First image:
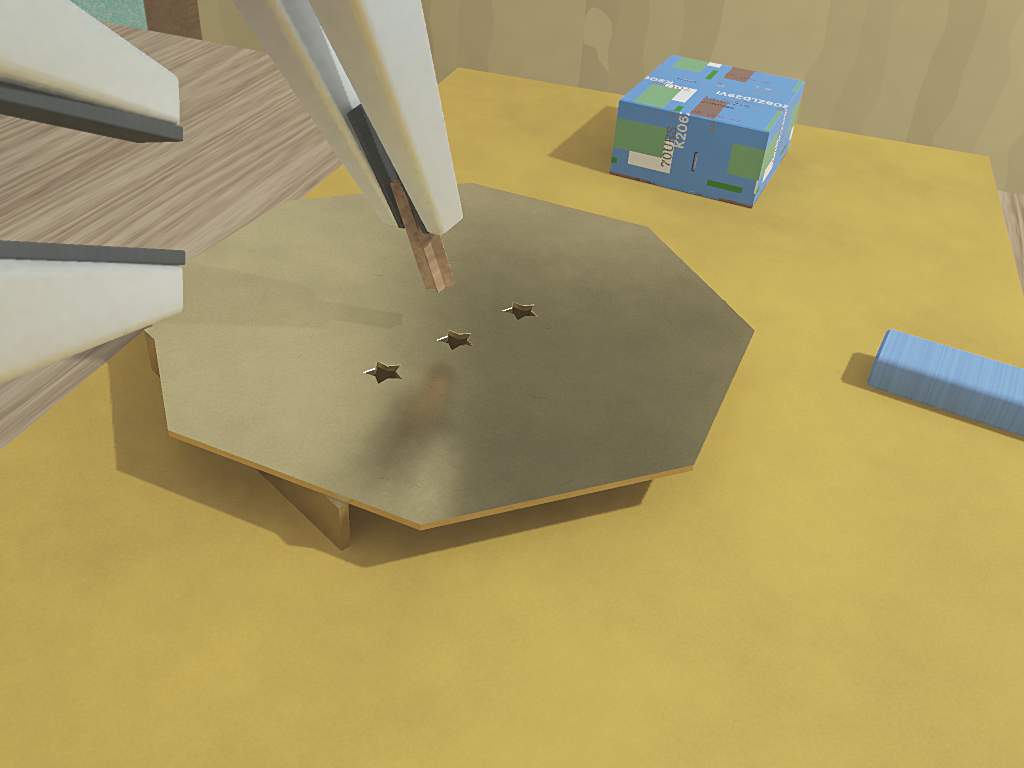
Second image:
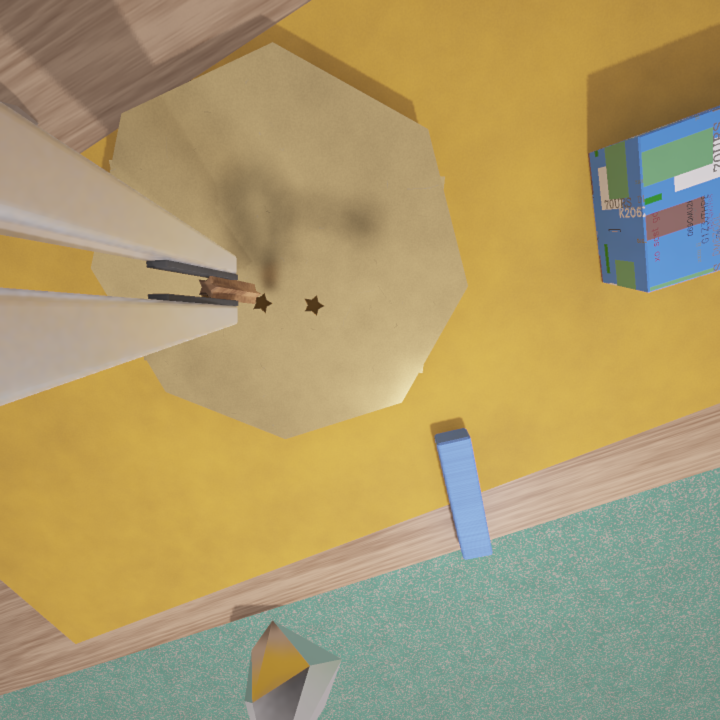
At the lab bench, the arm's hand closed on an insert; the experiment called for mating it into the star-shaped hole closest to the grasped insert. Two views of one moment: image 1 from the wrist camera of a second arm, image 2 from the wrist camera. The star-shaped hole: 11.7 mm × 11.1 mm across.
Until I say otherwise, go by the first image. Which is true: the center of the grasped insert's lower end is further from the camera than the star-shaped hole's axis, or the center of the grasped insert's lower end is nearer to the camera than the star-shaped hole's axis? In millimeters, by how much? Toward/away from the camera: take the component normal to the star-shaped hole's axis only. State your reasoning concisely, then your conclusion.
The first image: tip at [442, 286], star-shaped hole at [456, 339]
The second image: tip at [252, 294], star-shaped hole at [261, 303]
Let g be the gap along the axis, d the offset away from the first image's camera, and s the offset to the right in the first image
s ≈ -5.1 mm
In the first image it looks 16.9 mm out along the axis: 0.83 g + 0.55 d + 0.01 s = 16.9
In the second image it looks 0.9 mm out along the axis: 0.33 g - 0.93 d - 0.19 s = 0.9
Solving: g = 16.5 mm, d = 5.9 mm
Answer: Further, 5.9 mm
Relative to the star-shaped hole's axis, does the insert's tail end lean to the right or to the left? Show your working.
Tip at [442, 286]
10 mm back along its center line: [433, 258]
If it were straight, that would be at [442, 258]
The difference has a component of 9.6 px to the left
At about 3.2 px/mm, that's 9.6 / 3.2 = 3.0 mm
Its tail end leans asin(3.0 / 10) = 17° that way, so its tip points to the right
Answer: Left
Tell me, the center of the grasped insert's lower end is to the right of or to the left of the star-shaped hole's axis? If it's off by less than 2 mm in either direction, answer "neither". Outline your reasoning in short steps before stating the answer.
Tip at [442, 286], star-shaped hole at [456, 339]
Gap along the axis ≈ 16.4 mm
Pushed straight in, it lands at [441, 329]
Its miss has a component of 15.7 px to the left
Scale that way ≈ 3.06 px/mm
Offset = 15.7 / 3.06 = 5.1 mm
Answer: Left
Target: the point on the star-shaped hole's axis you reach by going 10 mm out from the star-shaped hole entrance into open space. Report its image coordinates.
[457, 313]
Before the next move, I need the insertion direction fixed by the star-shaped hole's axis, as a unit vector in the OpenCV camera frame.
[-0.06, 0.81, 0.59]
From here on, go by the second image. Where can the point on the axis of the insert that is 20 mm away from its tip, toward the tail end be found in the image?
[231, 290]
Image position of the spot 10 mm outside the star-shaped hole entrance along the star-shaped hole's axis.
[256, 306]
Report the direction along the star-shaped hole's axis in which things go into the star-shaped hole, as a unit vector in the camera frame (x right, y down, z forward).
[0.01, -0.35, 0.94]
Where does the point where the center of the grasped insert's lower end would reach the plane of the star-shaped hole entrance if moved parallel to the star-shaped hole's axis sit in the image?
[261, 289]
